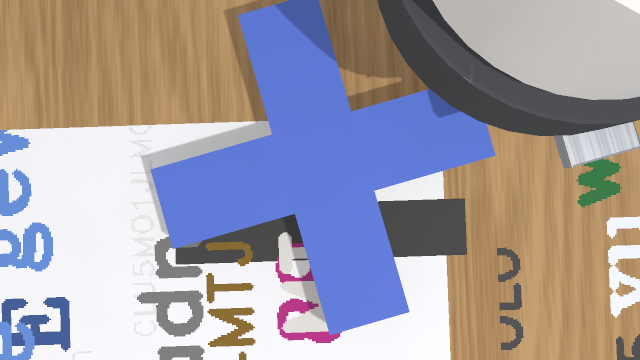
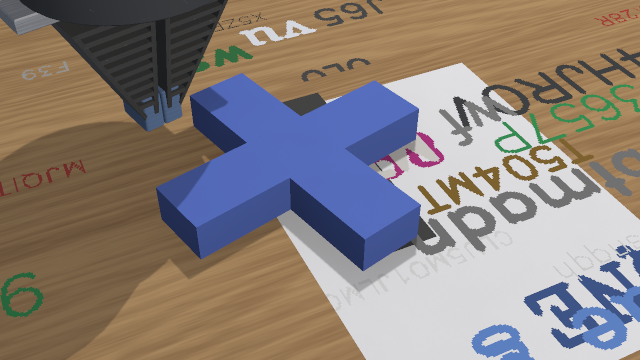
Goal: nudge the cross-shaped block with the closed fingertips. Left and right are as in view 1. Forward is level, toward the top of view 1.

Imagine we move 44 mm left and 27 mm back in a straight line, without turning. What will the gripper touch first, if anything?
The cross-shaped block
